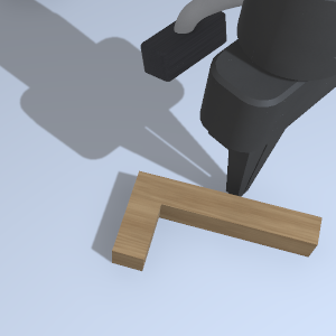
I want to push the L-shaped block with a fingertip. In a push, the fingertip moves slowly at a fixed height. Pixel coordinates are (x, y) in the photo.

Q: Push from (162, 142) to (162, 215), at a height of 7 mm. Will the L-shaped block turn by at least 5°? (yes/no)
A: yes
